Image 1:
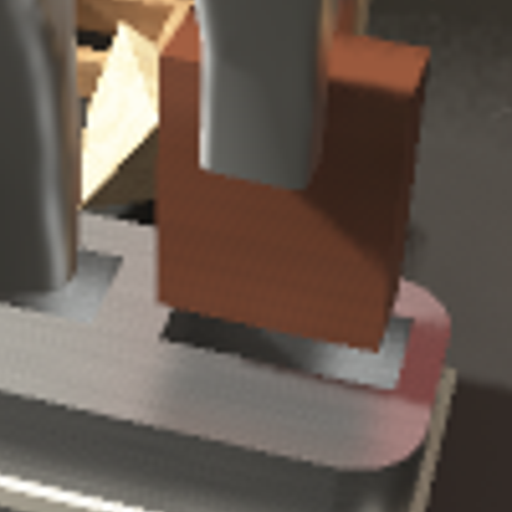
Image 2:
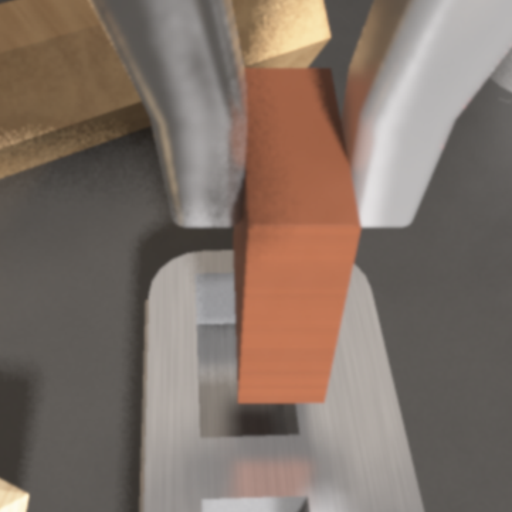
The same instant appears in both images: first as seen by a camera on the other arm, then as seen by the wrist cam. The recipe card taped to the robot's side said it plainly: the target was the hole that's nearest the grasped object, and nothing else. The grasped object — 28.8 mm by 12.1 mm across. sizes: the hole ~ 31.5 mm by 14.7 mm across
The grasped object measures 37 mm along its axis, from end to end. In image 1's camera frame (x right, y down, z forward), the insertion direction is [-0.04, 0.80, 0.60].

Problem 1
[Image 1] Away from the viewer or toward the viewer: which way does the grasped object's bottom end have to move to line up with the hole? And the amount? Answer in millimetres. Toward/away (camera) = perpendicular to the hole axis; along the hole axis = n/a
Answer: 4 mm away
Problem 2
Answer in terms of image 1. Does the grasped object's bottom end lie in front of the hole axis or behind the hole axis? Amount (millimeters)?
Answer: 4 mm in front
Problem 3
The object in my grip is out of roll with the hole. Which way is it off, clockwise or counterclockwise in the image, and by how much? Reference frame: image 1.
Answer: Clockwise, by 2°.
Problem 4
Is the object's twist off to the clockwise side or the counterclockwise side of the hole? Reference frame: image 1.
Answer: clockwise
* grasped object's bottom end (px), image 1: [277, 298]
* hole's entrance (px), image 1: [288, 329]
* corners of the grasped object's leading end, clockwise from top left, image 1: [184, 247], [398, 293], [378, 354], [154, 303]
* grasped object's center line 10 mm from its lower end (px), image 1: [282, 236]
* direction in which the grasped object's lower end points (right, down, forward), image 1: [-0.02, 0.80, 0.60]
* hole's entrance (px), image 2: [242, 347]
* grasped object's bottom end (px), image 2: [274, 319]
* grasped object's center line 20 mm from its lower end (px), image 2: [284, 231]
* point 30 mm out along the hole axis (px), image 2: [249, 218]
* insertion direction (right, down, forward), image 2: [0.00, 0.73, 0.69]
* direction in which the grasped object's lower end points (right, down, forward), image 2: [0.00, 0.72, 0.70]
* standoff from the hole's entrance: 9 mm
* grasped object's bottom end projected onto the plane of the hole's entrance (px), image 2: [271, 351]
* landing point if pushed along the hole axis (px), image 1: [272, 349]
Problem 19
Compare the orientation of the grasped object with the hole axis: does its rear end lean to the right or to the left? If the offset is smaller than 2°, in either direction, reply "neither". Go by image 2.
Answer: neither
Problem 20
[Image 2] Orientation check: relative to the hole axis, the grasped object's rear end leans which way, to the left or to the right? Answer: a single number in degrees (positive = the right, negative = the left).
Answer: 0
